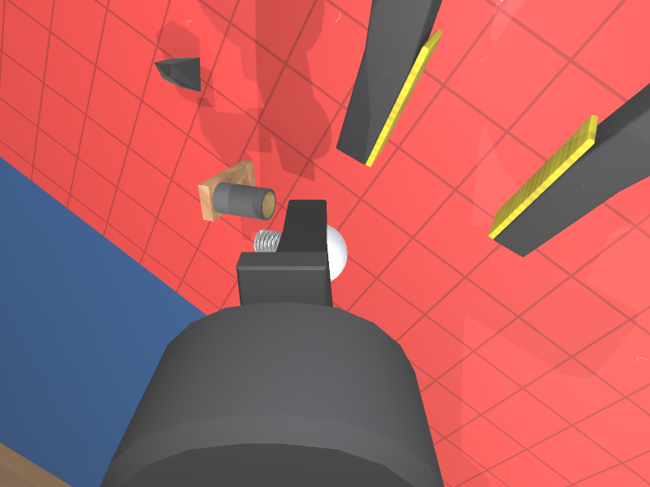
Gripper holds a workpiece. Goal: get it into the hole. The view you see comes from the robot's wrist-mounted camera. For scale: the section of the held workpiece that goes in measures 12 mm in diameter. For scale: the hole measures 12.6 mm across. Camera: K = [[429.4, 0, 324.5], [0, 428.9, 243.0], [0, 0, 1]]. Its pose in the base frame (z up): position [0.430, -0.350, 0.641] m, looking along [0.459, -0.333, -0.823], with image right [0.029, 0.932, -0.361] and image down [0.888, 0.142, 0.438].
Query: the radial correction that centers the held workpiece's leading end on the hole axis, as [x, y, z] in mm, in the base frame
[-9.2, 0.3, -19.8]

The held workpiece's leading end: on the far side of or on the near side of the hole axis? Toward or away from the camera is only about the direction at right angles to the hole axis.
Near side

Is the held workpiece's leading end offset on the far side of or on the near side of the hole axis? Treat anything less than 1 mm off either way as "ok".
Near side

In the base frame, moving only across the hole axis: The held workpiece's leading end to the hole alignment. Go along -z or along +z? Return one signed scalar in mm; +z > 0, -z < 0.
-19.8

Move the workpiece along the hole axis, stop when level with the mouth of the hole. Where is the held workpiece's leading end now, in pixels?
[249, 239]

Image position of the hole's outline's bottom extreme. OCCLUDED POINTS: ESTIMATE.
[266, 217]

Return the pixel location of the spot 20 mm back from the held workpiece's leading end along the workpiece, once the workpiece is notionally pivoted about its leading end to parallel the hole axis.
[301, 249]

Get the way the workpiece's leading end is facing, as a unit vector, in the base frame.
[-0.03, -1.00, -0.05]

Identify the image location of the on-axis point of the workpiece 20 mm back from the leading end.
[300, 250]

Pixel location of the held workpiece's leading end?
[260, 241]

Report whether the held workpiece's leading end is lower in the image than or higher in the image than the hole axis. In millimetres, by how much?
17.5 mm lower

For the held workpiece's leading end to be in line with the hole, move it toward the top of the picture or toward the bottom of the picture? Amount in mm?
17.5 mm up

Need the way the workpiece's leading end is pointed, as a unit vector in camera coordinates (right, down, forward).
[-0.91, -0.19, 0.37]

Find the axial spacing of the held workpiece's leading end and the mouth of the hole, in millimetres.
5.5

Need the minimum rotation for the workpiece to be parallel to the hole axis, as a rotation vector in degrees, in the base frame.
[-3, 0, 0]

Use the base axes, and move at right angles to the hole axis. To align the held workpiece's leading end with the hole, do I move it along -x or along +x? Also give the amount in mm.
9.2 mm -x

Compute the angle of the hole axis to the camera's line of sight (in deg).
63

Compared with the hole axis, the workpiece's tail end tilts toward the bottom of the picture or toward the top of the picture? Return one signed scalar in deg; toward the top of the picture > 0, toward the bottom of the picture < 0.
-1

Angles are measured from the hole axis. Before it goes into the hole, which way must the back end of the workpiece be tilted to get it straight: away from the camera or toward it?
The back end must be tilted 3° away from the camera.

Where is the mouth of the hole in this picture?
[268, 204]

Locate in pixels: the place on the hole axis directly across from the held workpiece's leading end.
[279, 206]
